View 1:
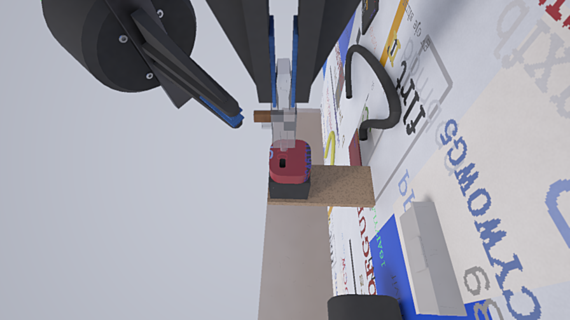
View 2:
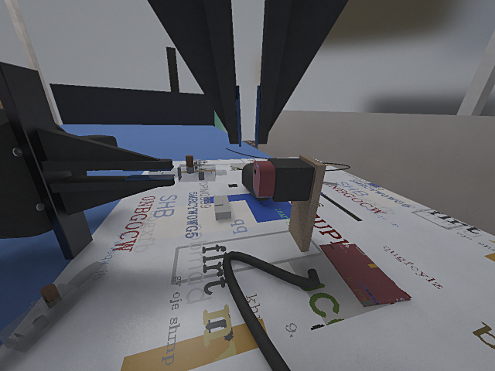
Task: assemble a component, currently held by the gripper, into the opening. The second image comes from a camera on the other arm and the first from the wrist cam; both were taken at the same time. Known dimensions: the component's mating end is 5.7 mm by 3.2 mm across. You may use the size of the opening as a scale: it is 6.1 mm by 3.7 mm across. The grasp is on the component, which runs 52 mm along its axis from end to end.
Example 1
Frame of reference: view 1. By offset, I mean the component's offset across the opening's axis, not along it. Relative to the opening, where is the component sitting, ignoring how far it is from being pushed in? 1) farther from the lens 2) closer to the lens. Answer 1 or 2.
2
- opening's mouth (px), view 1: (282, 163)
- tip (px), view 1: (283, 146)
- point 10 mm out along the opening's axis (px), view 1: (282, 154)
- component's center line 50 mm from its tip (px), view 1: (283, 71)
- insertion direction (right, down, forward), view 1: [0.00, 0.47, 0.88]
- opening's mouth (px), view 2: (255, 171)
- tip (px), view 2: (225, 172)
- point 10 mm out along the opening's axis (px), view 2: (242, 171)
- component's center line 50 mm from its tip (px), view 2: (154, 173)
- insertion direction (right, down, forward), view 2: [0.99, -0.02, 0.15]
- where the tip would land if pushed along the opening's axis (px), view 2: (254, 171)
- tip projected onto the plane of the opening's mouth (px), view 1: (283, 165)
